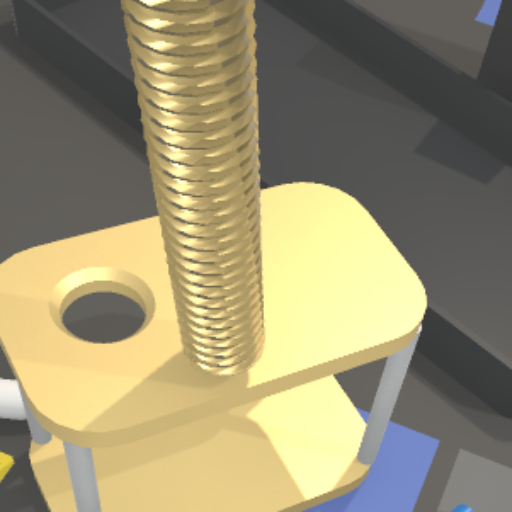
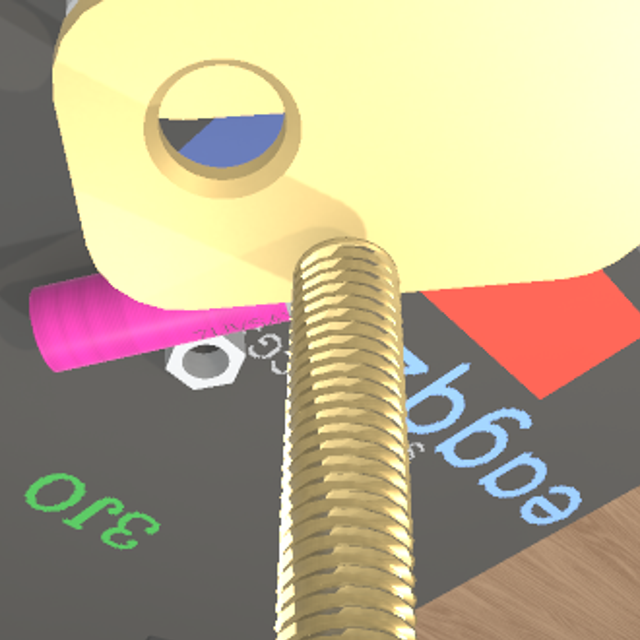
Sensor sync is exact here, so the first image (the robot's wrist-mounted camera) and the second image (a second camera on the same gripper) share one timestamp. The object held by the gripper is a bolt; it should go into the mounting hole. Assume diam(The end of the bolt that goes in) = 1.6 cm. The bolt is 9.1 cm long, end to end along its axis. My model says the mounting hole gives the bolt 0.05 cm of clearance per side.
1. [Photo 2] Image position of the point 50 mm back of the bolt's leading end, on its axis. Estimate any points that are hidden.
[346, 559]
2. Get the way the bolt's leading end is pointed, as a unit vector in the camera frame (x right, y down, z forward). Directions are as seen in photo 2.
[0.00, -0.77, 0.64]
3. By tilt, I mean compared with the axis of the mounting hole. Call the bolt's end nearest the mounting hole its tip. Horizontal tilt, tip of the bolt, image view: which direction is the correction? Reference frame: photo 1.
Left
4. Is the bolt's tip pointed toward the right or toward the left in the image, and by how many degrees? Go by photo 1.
Toward the right, 7°
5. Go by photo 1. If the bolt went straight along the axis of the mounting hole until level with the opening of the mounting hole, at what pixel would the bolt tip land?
[222, 361]
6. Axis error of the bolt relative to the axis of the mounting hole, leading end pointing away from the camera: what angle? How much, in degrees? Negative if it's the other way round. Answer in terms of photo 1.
4
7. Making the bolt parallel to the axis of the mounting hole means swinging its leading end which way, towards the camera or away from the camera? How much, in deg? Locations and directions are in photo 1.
Towards, 4 deg
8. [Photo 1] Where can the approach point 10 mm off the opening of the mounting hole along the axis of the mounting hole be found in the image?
[98, 264]
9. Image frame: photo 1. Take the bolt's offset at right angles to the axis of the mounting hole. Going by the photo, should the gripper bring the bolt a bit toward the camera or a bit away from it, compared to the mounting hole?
A bit away from the camera, 14.7 mm.
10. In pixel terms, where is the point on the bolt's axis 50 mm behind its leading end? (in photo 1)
[198, 105]
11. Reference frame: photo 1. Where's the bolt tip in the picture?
[223, 345]
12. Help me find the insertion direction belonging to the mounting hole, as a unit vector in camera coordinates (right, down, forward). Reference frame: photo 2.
[-0.13, -0.75, 0.65]
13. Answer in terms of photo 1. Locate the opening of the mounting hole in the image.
[102, 304]
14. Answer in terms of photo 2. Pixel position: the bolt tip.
[345, 277]
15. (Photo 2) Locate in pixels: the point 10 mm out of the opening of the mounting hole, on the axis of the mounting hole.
[228, 176]
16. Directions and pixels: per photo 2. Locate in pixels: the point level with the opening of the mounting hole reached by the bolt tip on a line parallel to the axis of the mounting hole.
[341, 257]
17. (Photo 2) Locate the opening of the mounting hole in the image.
[223, 132]
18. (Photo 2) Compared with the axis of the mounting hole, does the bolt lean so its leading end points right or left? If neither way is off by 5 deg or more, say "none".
Right
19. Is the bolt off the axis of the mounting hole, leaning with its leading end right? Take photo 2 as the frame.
Yes
